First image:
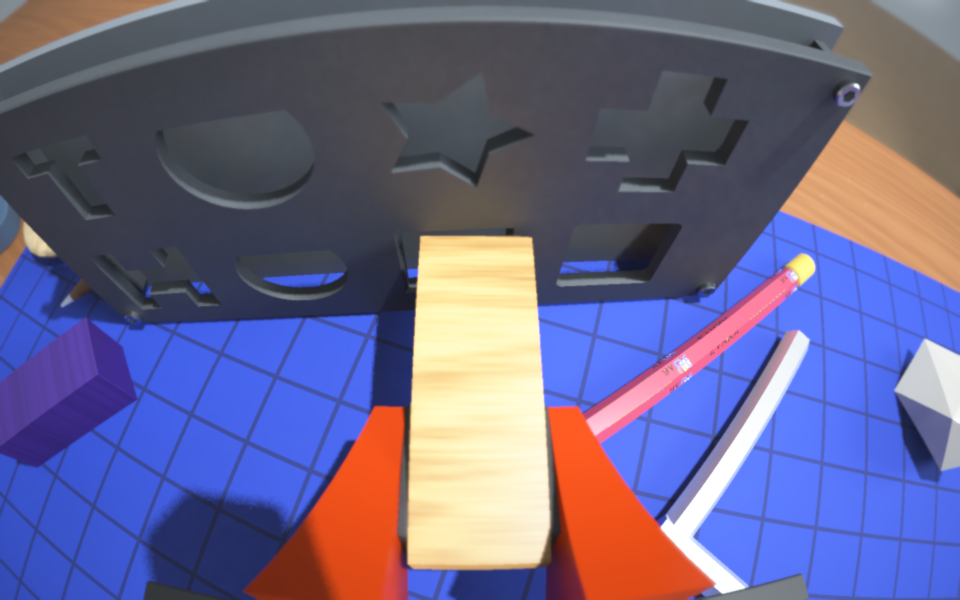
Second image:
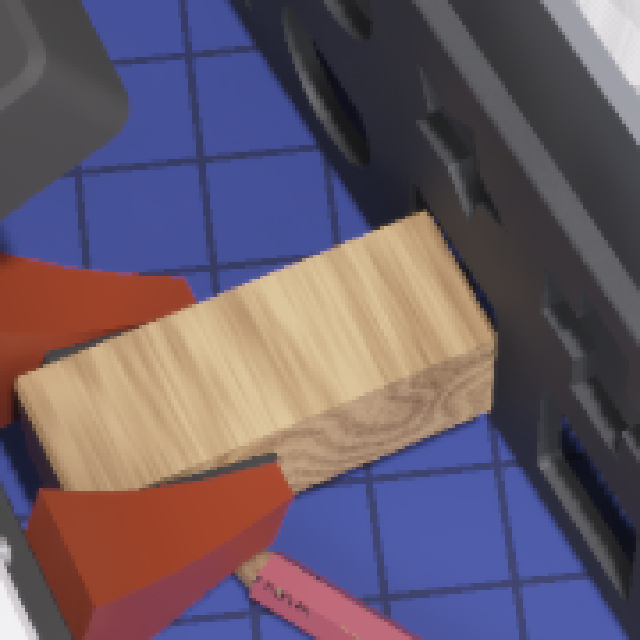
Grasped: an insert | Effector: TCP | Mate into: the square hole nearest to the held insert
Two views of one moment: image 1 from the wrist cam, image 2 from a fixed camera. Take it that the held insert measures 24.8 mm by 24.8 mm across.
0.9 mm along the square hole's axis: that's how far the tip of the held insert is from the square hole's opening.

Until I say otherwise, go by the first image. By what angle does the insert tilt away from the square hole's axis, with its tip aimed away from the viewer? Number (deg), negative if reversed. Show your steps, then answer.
Tip at [474, 263]
50 mm back along its center line: [476, 472]
If it were straight, that would be at [492, 471]
The difference has a component of 0.1 px toward the viewer
At about 0.71 px/mm, that's 0.1 / 0.71 = 0.1 mm
Its rear end leans asin(0.1 / 50) = 0° that way
So: 0
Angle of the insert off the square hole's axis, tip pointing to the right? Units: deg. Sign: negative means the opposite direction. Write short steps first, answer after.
Tip at [474, 263]
50 mm back along its center line: [476, 472]
If it were straight, that would be at [492, 471]
The difference has a component of 15.5 px to the left
At about 4.91 px/mm, that's 15.5 / 4.91 = 3.2 mm
Its rear end leans asin(3.2 / 50) = 4° that way, so its tip points to the right
So: 4
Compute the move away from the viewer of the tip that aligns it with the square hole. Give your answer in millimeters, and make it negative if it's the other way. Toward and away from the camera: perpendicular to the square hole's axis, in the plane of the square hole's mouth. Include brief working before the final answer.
The first image: tip at [474, 263], square hole at [454, 263]
The second image: tip at [462, 309], square hole at [451, 284]
Let g be the gap along the axis, d the offset away from the first image's camera, and s the offset to the right in the first image
s ≈ 4.9 mm
In the first image it looks 0.5 mm out along the axis: 0.84 g + 0.54 d - 0.01 s = 0.5
In the second image it looks 4.2 mm across the axis (down is positive): 0.45 d + 0.89 s = 4.2
Solving: g = 0.9 mm, d = -0.4 mm
So: 0.4
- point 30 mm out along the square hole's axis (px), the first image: [461, 378]
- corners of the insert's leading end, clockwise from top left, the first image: [425, 235], [527, 236], [517, 287], [430, 287]
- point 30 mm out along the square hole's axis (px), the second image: [282, 367]
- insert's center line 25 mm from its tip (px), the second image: [316, 370]
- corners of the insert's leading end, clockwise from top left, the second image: [431, 216], [496, 335], [492, 401], [429, 285]
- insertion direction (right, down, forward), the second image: [0.88, -0.43, 0.22]
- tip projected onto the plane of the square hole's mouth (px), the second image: [467, 307]
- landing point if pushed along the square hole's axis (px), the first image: [474, 260]
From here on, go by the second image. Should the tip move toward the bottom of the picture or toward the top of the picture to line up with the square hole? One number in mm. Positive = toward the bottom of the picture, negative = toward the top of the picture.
-4.2
